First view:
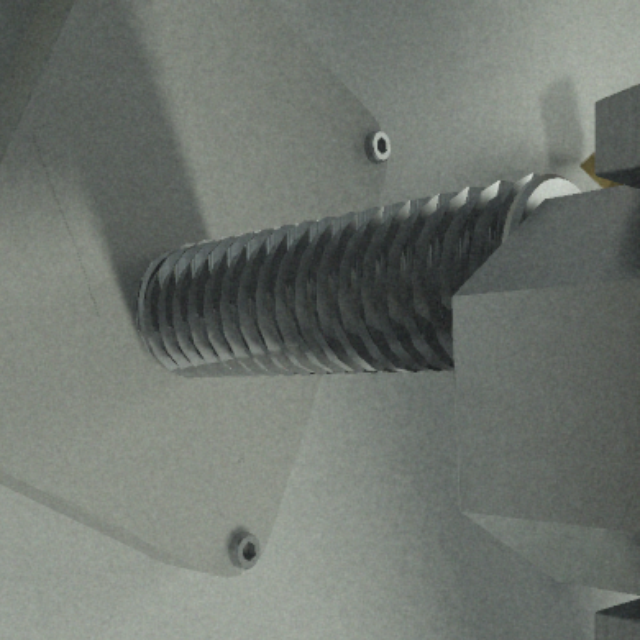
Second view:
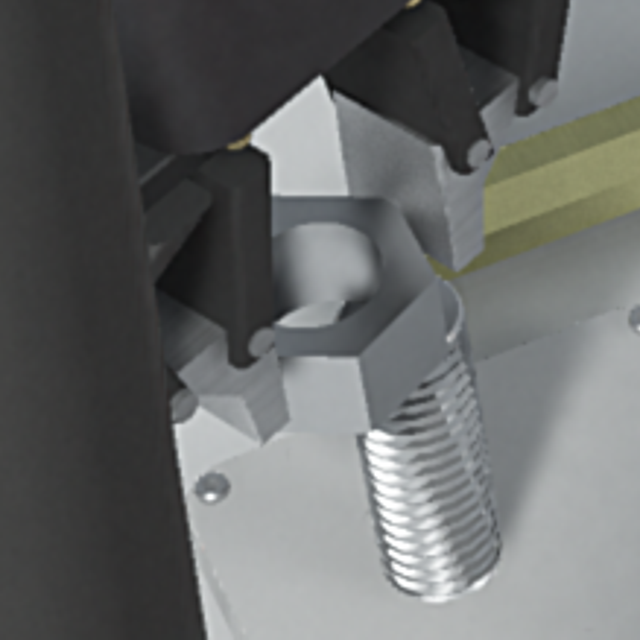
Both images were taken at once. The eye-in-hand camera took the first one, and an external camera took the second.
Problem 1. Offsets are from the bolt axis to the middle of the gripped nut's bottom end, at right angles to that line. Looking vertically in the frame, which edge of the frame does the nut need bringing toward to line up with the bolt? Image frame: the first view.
The top edge

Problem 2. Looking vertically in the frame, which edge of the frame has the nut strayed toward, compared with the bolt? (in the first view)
The bottom edge

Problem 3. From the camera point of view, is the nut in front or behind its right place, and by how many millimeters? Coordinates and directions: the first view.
In front, 4.1 mm
